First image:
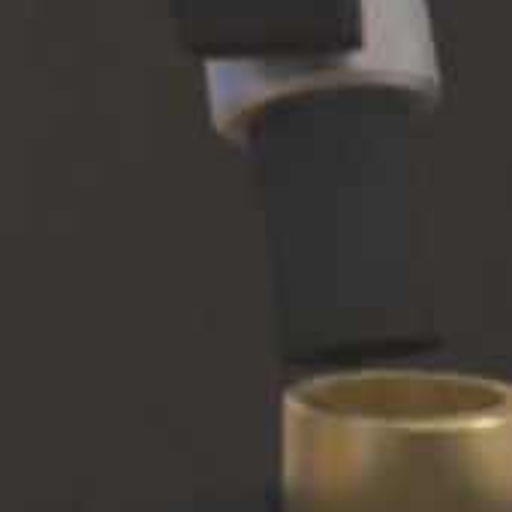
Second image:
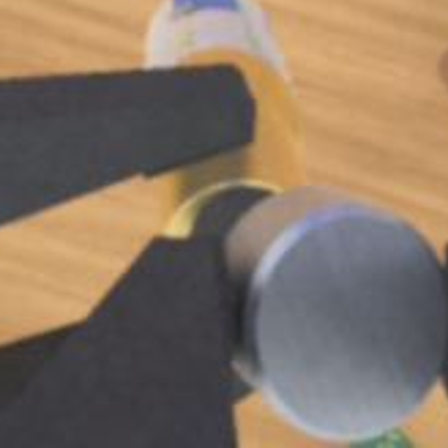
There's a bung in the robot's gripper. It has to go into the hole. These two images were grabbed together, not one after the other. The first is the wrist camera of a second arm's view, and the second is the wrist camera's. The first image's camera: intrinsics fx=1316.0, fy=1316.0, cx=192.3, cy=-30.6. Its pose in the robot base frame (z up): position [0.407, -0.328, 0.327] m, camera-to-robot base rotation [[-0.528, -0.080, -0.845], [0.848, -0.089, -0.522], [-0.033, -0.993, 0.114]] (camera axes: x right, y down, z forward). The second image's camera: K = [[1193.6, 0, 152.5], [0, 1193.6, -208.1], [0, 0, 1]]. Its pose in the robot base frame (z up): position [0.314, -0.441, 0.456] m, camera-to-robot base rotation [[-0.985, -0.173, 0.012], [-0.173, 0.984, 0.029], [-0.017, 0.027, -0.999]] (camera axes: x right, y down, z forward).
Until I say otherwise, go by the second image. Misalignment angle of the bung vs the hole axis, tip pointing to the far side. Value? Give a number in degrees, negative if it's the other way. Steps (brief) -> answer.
Tip at (244, 246)
30 mm back along its center line: (334, 308)
If it were straight, that would be at (264, 373)
The difference has a component of 46.1 px to the near side
At about 9.41 px/mm, that's 46.1 / 9.41 = 4.9 mm
Its tail end leans asin(4.9 / 30) = 9° that way, so its tip points to the far side
=> +9
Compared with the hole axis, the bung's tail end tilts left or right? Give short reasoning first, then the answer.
Tip at (244, 246)
30 mm back along its center line: (334, 308)
If it were straight, that would be at (264, 373)
The difference has a component of 78.9 px right
At about 9.69 px/mm, that's 78.9 / 9.69 = 8.1 mm
Its tail end leans asin(8.1 / 30) = 16° that way, so its tip points left
=> right
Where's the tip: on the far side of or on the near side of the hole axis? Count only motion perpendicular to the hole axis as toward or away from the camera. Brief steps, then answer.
The second image: tip at (244, 246), hole at (244, 266)
The first image: tip at (362, 353), hole at (410, 394)
Let g be the gap along the axis, d the offset away from the second image's camera, and s the offset to the right in the second image
s ≈ 0.4 mm
In the second image it looks -2.4 mm out along the axis: 0.43 g + 0.9 d = -2.4
In the first image it looks 3.5 mm out along the axis: 0.98 g - 0.01 d + 0.19 s = 3.5
Solving: g = 3.4 mm, d = -4.3 mm
=> near side
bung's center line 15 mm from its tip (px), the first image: (338, 192)
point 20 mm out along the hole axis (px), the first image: (406, 170)
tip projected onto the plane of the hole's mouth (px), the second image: (242, 234)
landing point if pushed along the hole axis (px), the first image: (363, 391)
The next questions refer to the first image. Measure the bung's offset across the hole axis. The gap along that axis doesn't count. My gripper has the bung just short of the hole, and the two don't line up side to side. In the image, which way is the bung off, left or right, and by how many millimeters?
Left, 4.2 mm
